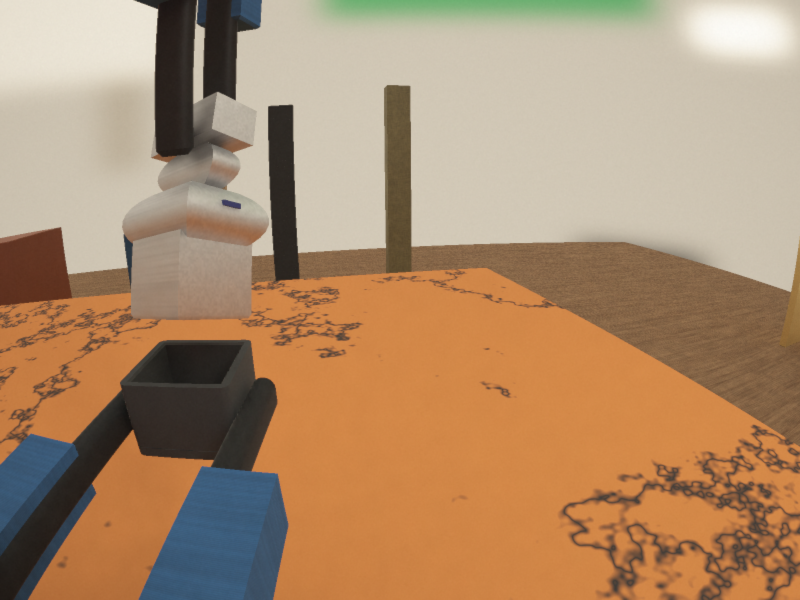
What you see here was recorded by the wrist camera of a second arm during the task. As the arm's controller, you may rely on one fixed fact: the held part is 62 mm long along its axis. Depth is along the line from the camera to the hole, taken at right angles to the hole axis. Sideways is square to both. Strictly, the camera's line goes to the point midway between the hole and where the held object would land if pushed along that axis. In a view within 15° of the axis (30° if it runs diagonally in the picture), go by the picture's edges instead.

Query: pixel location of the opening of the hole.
x=188, y=360
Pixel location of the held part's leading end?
x=189, y=318
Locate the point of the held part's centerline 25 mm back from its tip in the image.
x=191, y=232
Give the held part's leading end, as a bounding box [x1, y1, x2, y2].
[133, 317, 248, 320]
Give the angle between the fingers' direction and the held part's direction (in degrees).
23
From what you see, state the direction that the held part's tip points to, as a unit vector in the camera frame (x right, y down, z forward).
[0.01, 1.00, -0.02]
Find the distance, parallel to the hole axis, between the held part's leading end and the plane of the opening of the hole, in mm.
13.3 mm
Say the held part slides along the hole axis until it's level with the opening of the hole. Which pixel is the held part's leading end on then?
x=196, y=361
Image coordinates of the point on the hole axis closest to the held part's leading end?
x=181, y=318
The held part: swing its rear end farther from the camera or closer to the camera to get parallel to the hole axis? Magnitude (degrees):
16 deg closer
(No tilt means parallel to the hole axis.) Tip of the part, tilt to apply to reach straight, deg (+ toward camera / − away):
-16°
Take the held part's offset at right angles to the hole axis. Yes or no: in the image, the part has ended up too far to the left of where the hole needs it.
No
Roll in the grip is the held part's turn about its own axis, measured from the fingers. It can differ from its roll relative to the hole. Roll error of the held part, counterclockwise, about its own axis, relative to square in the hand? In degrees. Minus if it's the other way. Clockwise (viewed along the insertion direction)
-21
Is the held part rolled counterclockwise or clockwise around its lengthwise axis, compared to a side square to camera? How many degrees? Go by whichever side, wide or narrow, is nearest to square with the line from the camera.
36 deg counterclockwise
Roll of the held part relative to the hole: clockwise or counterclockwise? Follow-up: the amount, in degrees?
33 deg clockwise
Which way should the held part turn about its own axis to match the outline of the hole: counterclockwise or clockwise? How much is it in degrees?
33 deg counterclockwise
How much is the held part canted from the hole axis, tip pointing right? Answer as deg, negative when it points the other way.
-8
